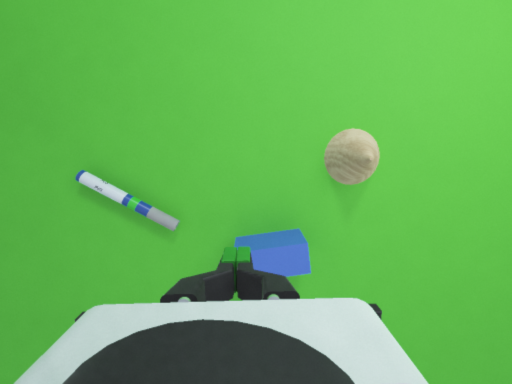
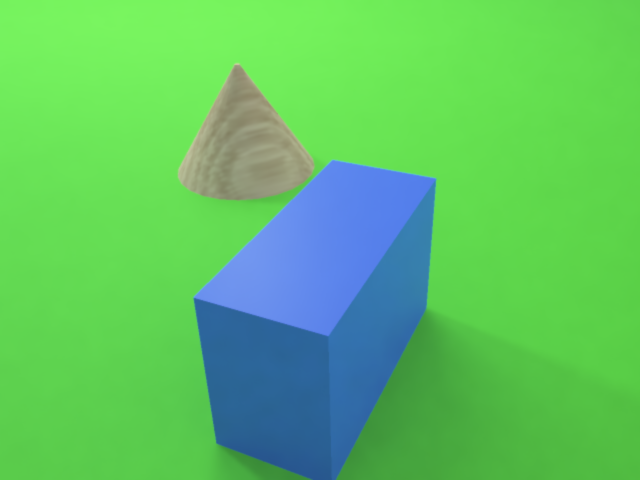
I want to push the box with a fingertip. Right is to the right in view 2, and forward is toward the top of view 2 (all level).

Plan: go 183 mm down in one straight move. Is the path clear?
Yes.
